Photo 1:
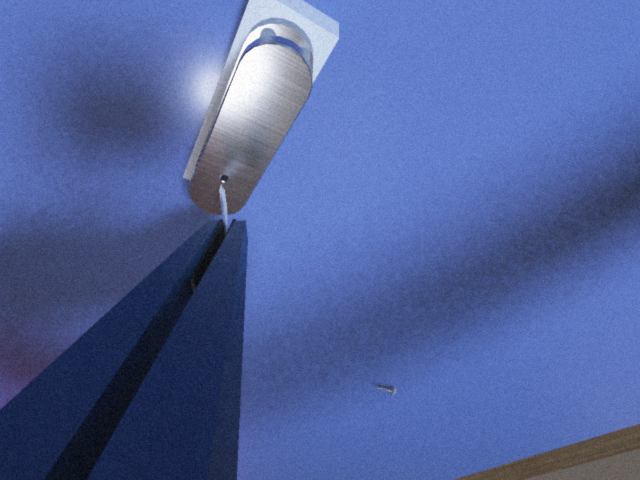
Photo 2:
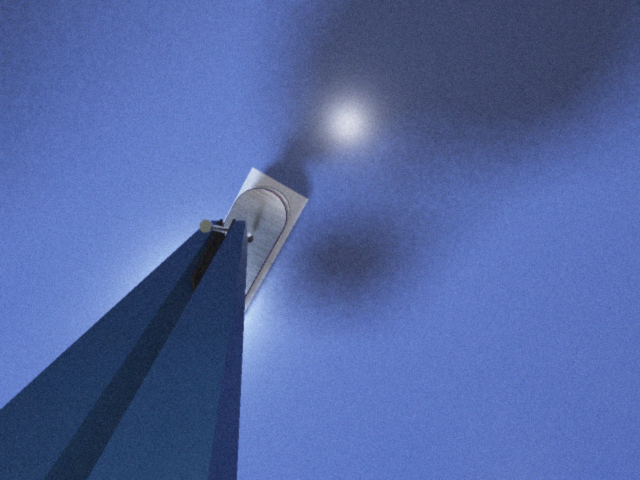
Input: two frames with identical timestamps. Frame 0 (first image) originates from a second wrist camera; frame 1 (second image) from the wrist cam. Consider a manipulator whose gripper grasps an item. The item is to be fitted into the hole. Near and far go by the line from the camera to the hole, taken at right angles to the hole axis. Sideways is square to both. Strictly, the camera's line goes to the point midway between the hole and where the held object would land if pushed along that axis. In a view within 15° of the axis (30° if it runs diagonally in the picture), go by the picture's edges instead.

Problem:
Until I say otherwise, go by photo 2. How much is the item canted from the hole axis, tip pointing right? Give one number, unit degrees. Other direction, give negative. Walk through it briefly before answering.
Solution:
Tip at (251, 235)
30 mm back along its center line: (214, 227)
If it were straight, that would be at (233, 251)
The difference has a component of 19.5 px left
At about 3.06 px/mm, that's 19.5 / 3.06 = 6.4 mm
Its back end leans asin(6.4 / 30) = 12° that way, so its tip points right
Final answer: 12
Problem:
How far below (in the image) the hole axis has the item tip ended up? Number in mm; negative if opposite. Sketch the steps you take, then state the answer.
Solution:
Tip at (251, 235), hole at (248, 238)
Gap along the axis ≈ 1.2 mm
Pushed straight in, it lands at (251, 234)
Its miss has a component of 3.7 px toward the top of the picture
Scale that way ≈ 2.42 px/mm
Offset = 3.7 / 2.42 = 1.5 mm
Final answer: -1.5
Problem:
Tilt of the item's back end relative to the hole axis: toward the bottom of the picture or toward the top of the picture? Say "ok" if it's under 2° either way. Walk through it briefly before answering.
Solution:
Tip at (251, 235)
30 mm back along its center line: (214, 227)
If it were straight, that would be at (233, 251)
The difference has a component of 22.7 px toward the top of the picture
At about 3.02 px/mm, that's 22.7 / 3.02 = 7.5 mm
Its back end leans asin(7.5 / 30) = 14° that way, so its tip points toward the bottom of the picture
Final answer: Up
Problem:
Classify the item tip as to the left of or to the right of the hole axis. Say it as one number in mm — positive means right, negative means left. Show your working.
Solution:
Tip at (251, 235), hole at (248, 238)
Gap along the axis ≈ 1.2 mm
Pushed straight in, it lands at (251, 234)
Its miss has a component of 3.3 px right
Scale that way ≈ 2.45 px/mm
Offset = 3.3 / 2.45 = 1.3 mm
Final answer: 1.3
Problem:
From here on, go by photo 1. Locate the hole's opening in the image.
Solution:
(224, 178)
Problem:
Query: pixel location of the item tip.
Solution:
(221, 184)
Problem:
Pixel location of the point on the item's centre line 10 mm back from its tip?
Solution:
(224, 207)
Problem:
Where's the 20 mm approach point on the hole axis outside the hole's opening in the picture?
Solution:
(214, 218)
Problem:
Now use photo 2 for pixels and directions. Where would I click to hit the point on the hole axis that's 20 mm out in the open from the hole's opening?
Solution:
(237, 248)
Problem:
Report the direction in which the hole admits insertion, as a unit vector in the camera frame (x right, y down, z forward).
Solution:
[0.01, -0.19, 0.98]
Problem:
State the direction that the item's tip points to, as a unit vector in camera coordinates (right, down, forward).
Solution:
[0.22, 0.07, 0.97]
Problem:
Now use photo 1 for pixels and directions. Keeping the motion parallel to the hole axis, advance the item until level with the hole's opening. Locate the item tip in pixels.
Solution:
(221, 181)
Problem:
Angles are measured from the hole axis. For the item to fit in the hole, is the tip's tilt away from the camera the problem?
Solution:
No
